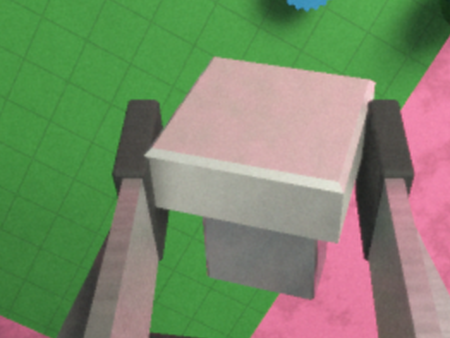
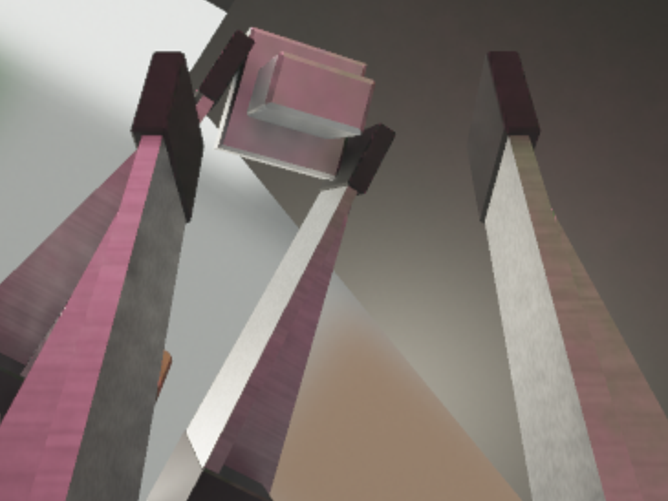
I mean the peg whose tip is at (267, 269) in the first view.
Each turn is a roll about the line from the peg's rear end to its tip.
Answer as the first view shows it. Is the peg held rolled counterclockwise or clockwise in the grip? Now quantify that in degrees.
clockwise, 16 degrees
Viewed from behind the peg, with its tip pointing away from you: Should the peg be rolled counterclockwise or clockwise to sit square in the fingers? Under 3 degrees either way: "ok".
counterclockwise
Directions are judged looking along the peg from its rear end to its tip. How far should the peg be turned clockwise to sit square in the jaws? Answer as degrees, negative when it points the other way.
-16
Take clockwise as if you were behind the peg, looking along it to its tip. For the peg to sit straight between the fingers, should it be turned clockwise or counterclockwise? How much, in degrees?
counterclockwise, 16 degrees
